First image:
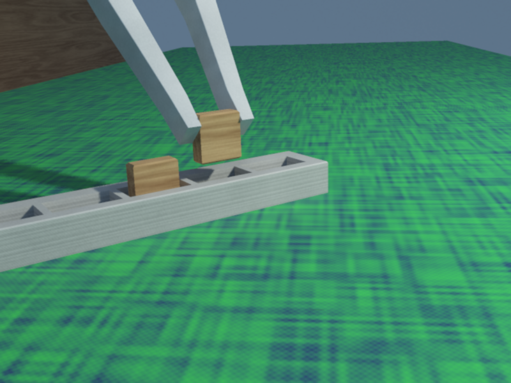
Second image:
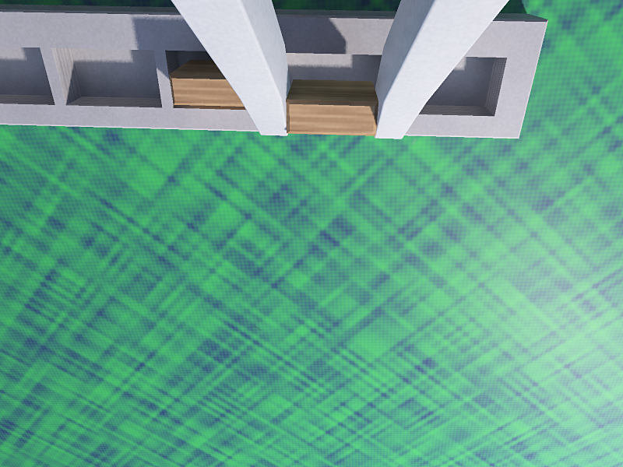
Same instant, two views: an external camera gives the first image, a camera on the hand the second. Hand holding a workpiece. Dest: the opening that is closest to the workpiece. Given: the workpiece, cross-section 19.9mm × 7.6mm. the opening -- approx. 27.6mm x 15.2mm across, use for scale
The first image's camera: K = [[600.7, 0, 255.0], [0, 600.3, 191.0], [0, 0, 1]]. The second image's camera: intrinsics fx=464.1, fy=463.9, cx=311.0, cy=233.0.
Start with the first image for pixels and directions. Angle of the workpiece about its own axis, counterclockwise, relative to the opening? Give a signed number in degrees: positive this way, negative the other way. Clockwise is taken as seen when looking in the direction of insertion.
0
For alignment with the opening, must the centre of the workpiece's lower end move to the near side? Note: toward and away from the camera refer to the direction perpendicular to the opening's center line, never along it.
no
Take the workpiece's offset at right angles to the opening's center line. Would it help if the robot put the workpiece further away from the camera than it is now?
Yes
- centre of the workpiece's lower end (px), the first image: (217, 160)
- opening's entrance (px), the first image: (217, 174)
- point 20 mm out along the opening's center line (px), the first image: (215, 130)
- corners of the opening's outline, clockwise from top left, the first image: (181, 176), (234, 166), (252, 172), (198, 183)
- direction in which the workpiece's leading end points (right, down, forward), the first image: [0.03, 0.96, 0.28]
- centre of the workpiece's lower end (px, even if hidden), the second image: (332, 94)
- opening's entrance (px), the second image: (332, 83)
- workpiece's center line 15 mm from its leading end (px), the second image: (331, 110)
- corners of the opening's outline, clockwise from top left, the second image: (281, 52), (387, 55), (381, 113), (282, 110)
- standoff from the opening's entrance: 6.7 mm
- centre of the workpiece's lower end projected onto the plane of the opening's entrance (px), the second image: (332, 88)
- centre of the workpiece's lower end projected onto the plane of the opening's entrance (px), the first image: (218, 174)
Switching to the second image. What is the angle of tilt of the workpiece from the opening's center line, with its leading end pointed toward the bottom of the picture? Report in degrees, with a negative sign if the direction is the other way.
0
